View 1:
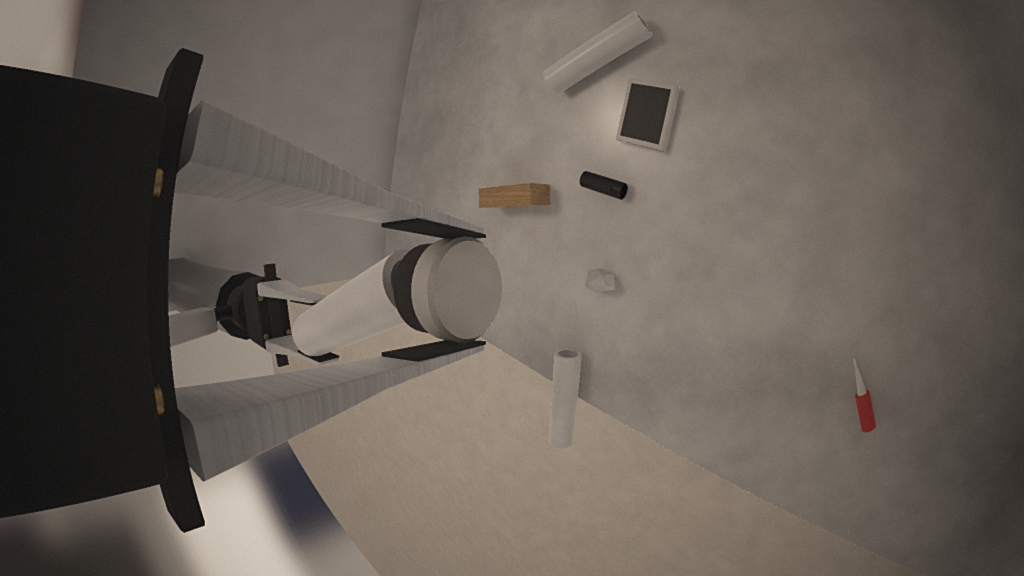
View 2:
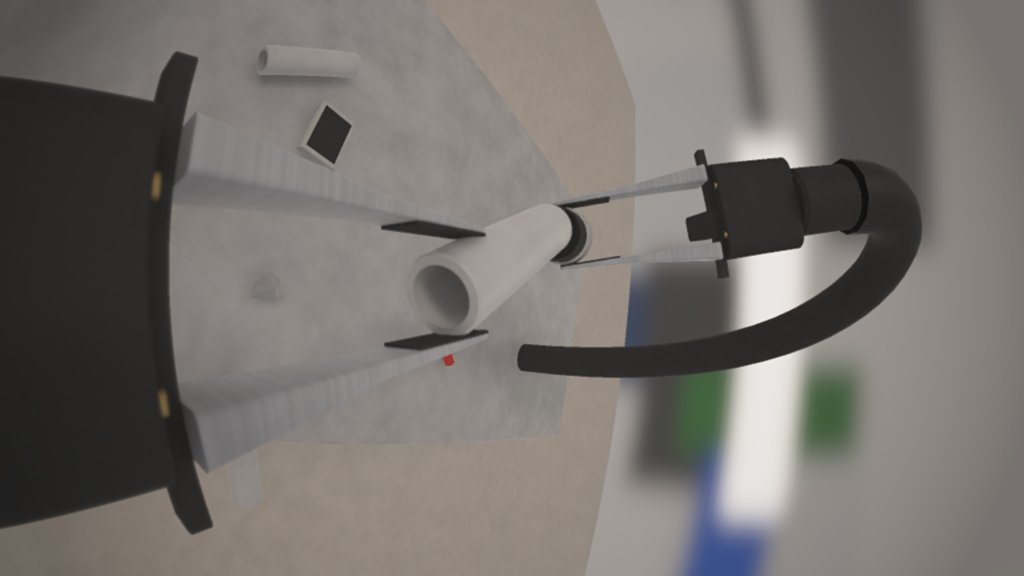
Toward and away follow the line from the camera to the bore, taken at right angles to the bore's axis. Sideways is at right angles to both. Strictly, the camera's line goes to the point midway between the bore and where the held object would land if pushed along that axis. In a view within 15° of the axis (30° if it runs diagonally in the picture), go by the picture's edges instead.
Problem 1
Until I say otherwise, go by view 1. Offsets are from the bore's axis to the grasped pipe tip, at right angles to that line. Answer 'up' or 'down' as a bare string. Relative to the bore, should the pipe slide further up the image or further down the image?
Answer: down
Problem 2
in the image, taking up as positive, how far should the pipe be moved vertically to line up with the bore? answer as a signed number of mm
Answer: -2.0 mm
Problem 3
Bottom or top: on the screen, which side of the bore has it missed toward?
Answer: top
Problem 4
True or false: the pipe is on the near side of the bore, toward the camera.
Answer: False
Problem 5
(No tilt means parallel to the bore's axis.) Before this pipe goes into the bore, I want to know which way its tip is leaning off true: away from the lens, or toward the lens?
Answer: Toward the lens
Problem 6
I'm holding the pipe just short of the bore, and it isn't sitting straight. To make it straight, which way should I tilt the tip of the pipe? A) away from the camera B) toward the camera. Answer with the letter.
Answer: A
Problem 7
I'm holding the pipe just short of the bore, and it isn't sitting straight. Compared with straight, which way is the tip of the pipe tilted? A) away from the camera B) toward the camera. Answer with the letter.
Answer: B
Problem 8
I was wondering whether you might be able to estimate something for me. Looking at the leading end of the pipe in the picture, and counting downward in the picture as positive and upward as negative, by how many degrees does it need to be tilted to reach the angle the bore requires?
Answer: +17.4°
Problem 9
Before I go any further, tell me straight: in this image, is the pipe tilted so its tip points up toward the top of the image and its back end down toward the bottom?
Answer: Yes
